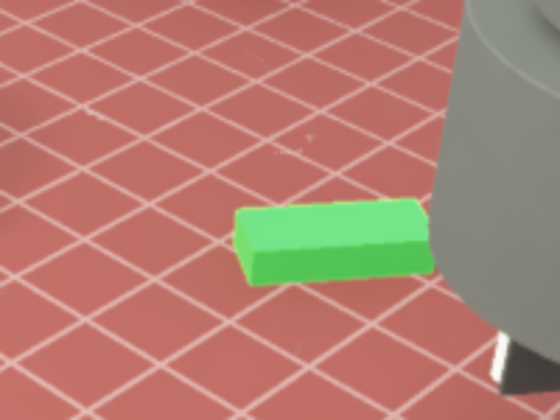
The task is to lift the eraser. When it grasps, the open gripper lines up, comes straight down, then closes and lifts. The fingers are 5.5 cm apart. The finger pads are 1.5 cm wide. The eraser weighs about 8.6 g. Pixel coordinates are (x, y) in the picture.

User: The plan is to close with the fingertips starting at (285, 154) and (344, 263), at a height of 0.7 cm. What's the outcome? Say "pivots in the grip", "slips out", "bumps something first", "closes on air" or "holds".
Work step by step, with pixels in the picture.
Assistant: Way in: clear.
The fingers overlap it by 0.3 cm from their tips.
Width at the pads: 1.9 cm
Once gripped, the pads press on it head-on.
Weight: about 8.6 g
Center of mass: (334, 241), 0.2 cm horizontally from the middle of where it's gripped
The pads can hold that.
Answer: holds
